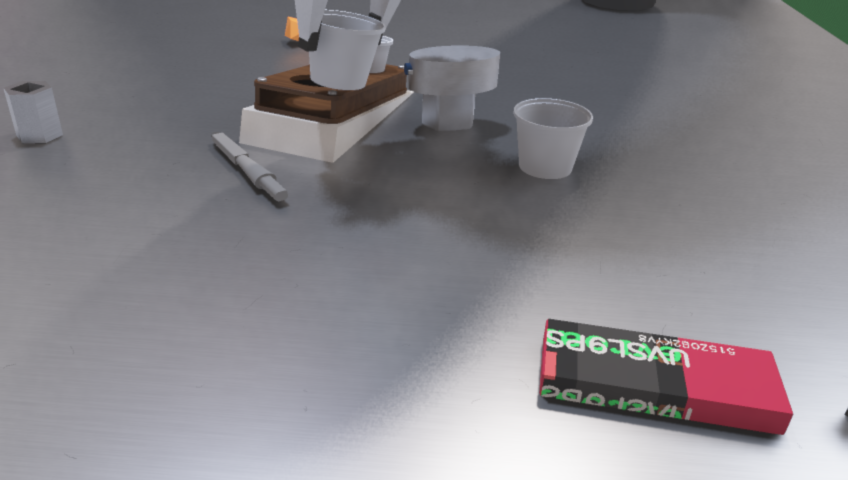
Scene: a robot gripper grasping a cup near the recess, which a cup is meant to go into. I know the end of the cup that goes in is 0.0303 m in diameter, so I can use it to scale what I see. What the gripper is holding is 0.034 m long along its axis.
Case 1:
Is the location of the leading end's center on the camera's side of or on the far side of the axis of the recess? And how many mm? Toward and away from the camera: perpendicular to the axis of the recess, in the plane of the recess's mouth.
Can't tell exactly from this view: probably between 44.0 mm to the camera's side and 31.0 mm to the camera's side. I'd look again from closer, or from another side.
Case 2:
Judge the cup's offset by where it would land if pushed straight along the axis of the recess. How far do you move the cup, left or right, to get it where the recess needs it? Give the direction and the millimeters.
11.3 mm left
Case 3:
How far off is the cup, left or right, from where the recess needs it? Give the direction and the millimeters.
11.3 mm right
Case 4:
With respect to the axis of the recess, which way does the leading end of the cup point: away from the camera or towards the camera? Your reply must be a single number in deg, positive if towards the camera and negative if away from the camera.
-5.0
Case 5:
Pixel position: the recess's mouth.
(318, 80)
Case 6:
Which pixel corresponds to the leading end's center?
(338, 81)
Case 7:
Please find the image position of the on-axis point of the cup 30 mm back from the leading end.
(344, 26)
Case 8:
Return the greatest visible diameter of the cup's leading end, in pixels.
55 px
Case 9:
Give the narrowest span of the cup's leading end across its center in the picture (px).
16 px
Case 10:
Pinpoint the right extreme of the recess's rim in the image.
(346, 82)
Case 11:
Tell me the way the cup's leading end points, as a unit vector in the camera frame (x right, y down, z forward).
[-0.17, 0.87, 0.46]
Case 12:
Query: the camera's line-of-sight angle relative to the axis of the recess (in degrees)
78.3°
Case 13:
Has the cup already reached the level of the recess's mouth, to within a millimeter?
no
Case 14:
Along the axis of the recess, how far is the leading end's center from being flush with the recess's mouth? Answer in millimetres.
8.4 mm
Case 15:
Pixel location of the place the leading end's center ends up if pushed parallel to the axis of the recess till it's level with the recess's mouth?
(337, 96)
